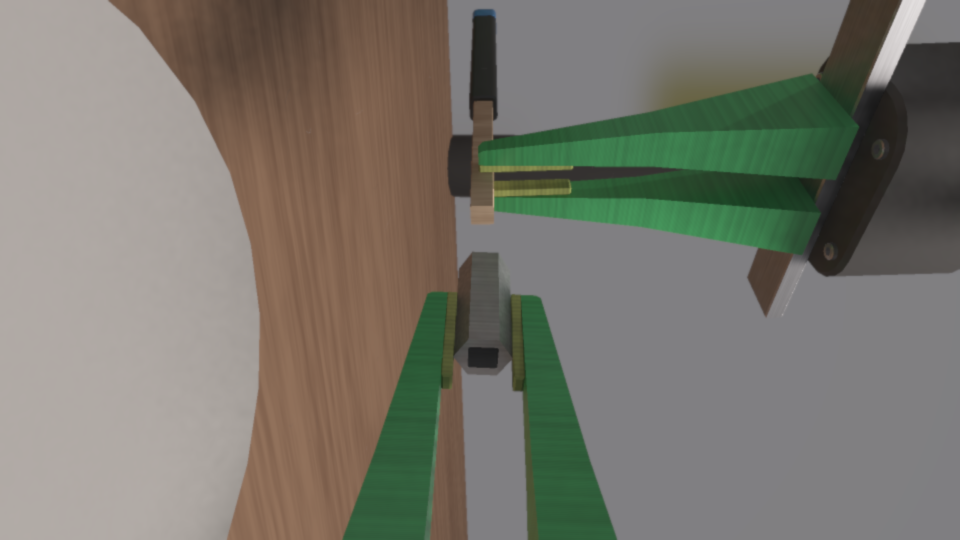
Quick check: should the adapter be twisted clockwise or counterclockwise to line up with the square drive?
counterclockwise
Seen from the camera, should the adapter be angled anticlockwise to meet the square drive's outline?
Yes
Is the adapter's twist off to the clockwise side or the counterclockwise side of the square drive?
clockwise
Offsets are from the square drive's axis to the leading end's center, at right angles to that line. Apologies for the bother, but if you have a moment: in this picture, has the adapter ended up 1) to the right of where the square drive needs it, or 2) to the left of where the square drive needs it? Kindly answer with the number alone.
1
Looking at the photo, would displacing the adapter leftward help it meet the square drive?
Yes
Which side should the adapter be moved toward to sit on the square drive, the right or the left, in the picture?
left
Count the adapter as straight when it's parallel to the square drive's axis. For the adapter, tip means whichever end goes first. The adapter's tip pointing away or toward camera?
away
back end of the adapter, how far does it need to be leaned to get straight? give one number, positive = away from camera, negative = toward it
+4°
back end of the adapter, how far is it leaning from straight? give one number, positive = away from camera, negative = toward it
-4°
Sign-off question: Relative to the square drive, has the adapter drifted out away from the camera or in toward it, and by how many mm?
Out away from the camera, 6 mm
